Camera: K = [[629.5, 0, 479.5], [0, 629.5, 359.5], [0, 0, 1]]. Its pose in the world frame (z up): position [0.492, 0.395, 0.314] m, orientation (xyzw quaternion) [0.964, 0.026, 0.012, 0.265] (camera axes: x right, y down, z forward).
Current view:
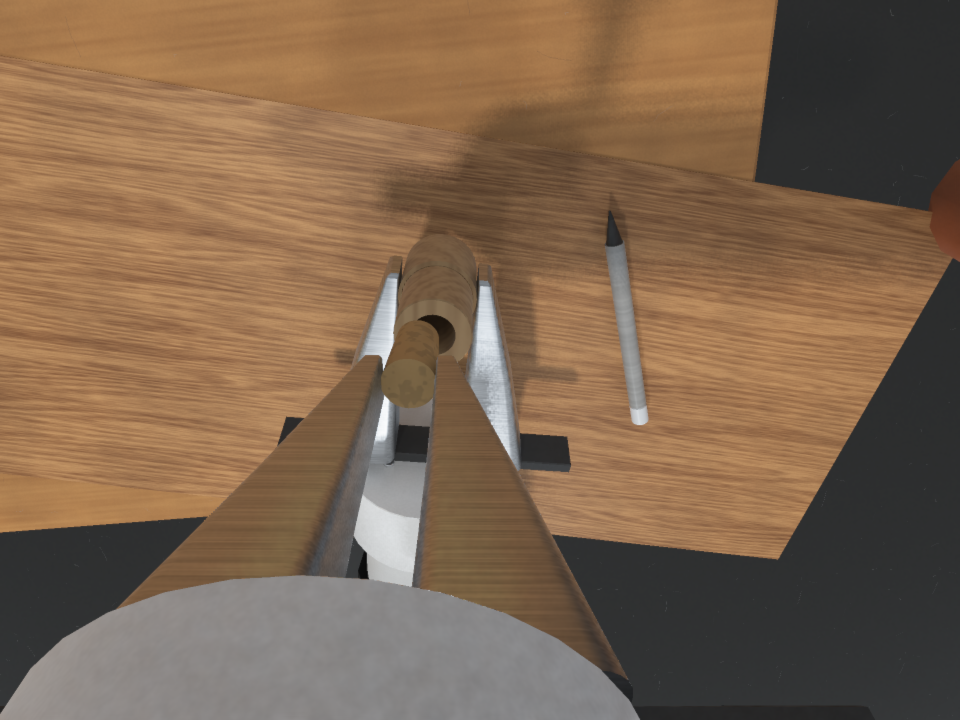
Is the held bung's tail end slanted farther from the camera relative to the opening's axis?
no
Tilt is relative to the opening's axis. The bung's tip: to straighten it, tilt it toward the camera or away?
Toward, by 2.3°.
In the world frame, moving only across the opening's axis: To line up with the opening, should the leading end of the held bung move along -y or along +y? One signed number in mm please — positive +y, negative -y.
-5
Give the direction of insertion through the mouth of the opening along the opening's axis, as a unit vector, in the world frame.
[0.00, -0.03, -1.00]
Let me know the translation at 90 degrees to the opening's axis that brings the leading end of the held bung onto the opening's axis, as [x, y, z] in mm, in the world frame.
[3.8, -4.9, 0.1]
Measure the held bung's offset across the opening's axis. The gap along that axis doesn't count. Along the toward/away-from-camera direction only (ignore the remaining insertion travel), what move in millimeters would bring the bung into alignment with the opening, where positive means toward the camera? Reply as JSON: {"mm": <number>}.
{"mm": -4}
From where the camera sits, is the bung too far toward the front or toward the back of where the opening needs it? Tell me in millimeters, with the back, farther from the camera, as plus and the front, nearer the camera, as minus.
-4 mm
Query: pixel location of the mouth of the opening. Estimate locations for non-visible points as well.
[432, 335]
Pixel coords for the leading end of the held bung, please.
[418, 339]
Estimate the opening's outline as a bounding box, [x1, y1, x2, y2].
[410, 314, 455, 355]
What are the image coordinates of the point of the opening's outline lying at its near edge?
[435, 315]
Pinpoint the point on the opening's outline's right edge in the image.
[455, 338]
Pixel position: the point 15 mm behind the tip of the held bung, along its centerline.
[413, 362]
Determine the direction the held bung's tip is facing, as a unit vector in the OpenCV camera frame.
[0.00, -0.45, 0.89]
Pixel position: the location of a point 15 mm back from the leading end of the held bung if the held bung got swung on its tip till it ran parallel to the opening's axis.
[414, 364]
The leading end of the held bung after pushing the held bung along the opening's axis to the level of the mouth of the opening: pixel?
[421, 321]
